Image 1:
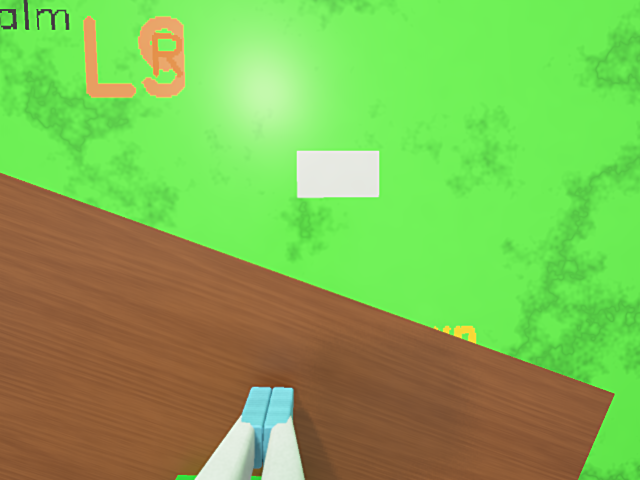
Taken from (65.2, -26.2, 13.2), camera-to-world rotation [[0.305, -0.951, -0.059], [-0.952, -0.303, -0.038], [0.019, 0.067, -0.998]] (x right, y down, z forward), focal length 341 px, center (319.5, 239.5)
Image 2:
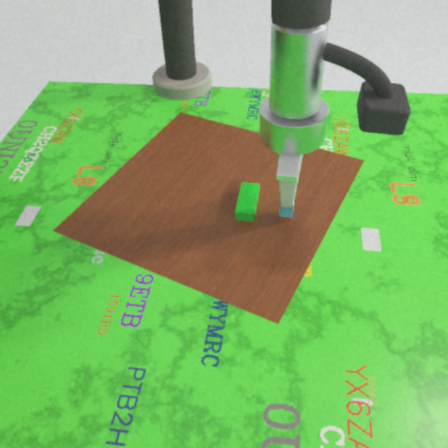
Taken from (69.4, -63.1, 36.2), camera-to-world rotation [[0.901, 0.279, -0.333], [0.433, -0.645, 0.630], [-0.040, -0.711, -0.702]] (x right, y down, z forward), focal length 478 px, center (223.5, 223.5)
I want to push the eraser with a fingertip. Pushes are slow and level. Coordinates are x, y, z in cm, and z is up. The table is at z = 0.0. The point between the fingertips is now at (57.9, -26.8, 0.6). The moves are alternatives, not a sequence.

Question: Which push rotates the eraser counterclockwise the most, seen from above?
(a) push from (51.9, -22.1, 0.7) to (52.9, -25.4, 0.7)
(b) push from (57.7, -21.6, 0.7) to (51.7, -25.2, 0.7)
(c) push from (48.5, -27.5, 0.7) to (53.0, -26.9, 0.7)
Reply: (b)
